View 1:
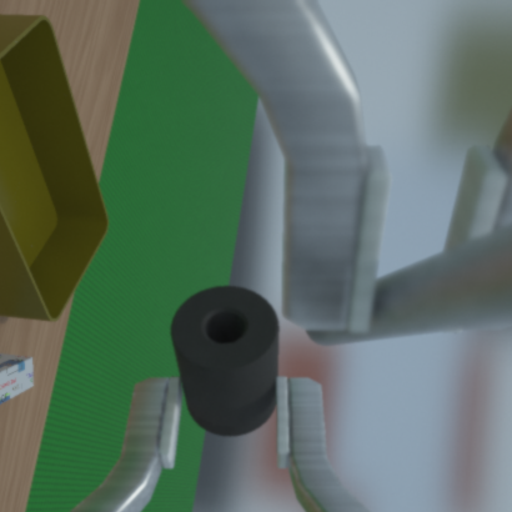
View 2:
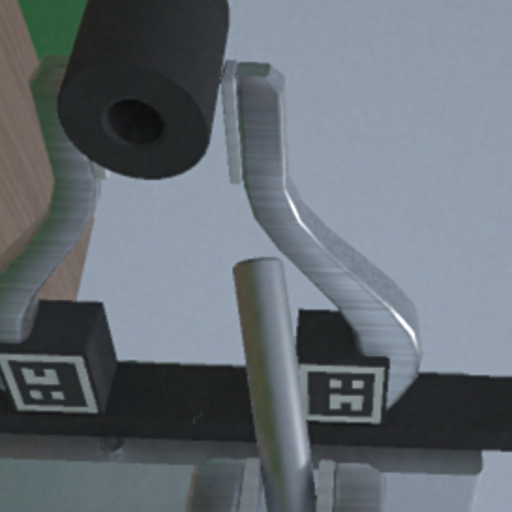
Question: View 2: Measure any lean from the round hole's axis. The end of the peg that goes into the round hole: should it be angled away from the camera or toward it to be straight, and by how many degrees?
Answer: Away from the camera, 30°
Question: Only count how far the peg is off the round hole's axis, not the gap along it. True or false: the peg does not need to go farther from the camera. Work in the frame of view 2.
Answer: True
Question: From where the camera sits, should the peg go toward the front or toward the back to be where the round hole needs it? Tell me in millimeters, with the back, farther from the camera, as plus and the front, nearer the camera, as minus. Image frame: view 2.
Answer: -5.4 mm
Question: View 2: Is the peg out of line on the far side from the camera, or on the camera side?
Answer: On the far side from the camera, 5.4 mm.
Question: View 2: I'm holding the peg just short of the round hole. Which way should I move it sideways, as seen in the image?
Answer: Left.
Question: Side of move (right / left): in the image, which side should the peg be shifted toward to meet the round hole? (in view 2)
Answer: Left
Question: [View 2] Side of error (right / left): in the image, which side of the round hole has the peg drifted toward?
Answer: Right
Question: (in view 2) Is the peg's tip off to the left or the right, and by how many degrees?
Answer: The left, 18°
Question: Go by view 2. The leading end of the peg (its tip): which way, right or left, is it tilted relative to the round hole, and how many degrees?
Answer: Left, 18°
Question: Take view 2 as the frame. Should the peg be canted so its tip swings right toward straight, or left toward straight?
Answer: Right
